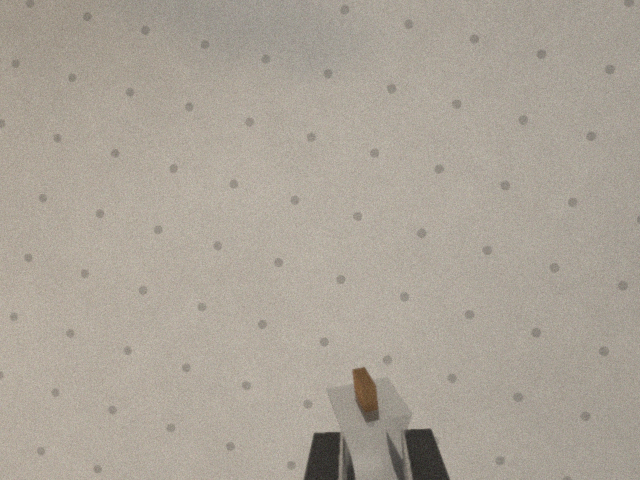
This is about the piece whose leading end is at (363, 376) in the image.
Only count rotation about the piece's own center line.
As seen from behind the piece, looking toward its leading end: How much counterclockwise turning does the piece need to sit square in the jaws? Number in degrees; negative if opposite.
14
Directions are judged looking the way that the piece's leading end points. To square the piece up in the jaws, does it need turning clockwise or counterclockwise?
Counterclockwise
